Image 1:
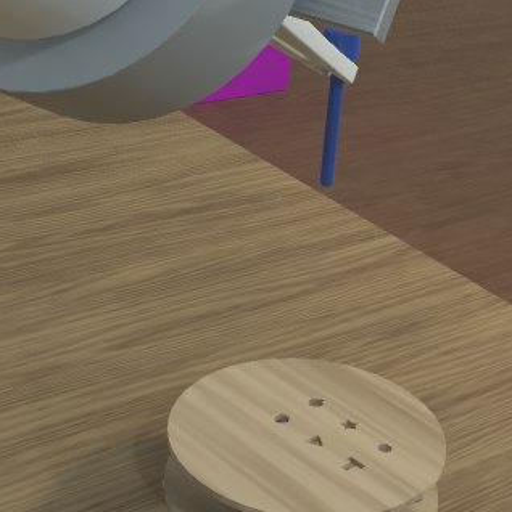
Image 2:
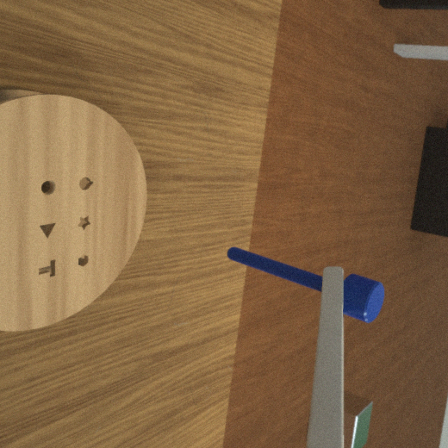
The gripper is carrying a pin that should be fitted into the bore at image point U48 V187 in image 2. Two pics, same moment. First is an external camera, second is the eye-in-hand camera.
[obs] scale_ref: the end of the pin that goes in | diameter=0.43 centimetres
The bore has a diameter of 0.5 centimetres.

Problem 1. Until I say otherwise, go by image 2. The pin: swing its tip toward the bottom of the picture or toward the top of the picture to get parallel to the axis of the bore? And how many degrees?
2.8 degrees down
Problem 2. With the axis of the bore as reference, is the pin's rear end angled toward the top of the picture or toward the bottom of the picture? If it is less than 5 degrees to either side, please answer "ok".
ok
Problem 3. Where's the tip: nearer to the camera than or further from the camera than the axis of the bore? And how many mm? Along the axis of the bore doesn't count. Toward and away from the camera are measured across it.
4.3 mm further
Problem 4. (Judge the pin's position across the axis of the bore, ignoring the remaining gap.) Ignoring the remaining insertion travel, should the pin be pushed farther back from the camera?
No.
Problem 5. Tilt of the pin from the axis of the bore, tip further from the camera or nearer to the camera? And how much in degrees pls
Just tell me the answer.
1.7 degrees further
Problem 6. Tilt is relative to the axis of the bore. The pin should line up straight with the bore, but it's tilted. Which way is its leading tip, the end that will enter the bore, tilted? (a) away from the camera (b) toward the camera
a
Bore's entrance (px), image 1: [281, 418]
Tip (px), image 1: [325, 186]
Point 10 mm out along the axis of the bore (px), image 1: [284, 392]
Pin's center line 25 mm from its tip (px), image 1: [333, 112]
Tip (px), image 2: [228, 251]
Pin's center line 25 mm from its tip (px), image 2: [292, 274]
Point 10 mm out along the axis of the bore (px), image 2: [65, 191]
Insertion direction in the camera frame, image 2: [-0.89, -0.17, 0.43]
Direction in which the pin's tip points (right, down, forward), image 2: [-0.86, -0.20, 0.47]
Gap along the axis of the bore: 86.8 mm
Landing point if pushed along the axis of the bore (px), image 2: [53, 202]
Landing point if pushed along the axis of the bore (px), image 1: [299, 424]
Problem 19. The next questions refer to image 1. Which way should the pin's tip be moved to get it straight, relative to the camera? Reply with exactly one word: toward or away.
toward
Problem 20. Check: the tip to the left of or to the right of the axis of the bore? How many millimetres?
6.1 mm right
